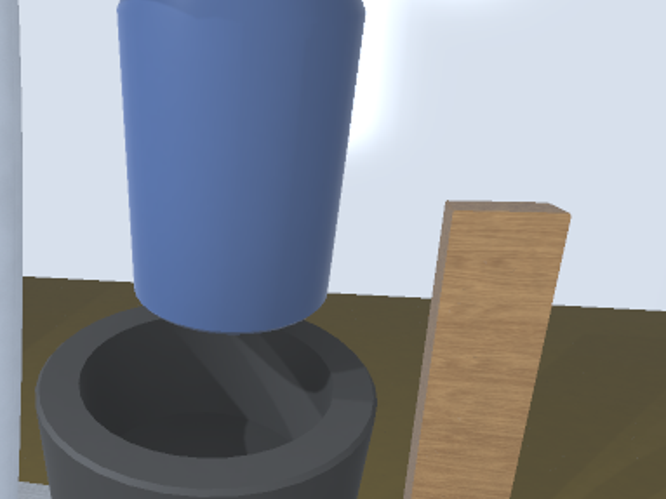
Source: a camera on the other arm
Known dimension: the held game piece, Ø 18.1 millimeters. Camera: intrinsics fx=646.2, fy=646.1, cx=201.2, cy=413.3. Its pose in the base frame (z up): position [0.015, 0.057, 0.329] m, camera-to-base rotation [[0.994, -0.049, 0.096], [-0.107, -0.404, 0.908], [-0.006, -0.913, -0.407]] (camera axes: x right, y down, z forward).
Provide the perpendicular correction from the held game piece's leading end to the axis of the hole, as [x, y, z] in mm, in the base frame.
[-2.8, -6.1, -1.4]
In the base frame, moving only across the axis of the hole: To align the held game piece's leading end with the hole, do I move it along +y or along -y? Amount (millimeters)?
-y, 6.1 mm
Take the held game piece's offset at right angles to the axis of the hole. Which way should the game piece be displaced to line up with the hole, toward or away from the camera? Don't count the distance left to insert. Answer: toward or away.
toward
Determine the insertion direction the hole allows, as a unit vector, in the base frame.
[0.00, 0.23, -0.97]
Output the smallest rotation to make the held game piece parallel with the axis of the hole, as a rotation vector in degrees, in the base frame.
[0, 1, 0]
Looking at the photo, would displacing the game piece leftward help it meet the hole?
Yes
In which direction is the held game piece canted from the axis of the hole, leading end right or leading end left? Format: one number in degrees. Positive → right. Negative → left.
1
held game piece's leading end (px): [230, 288]
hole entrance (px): [206, 375]
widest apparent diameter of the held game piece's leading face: 181 px
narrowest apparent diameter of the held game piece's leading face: 82 px
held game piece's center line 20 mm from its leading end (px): [239, 48]
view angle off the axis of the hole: 56°
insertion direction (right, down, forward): [-0.02, 0.80, 0.60]
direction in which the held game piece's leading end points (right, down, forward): [-0.01, 0.79, 0.61]
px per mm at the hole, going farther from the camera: 6.0
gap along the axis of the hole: 5.6 mm
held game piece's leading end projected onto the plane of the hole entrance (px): [227, 339]
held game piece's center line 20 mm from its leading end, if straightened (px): [242, 48]
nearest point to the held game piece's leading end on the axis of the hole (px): [208, 321]
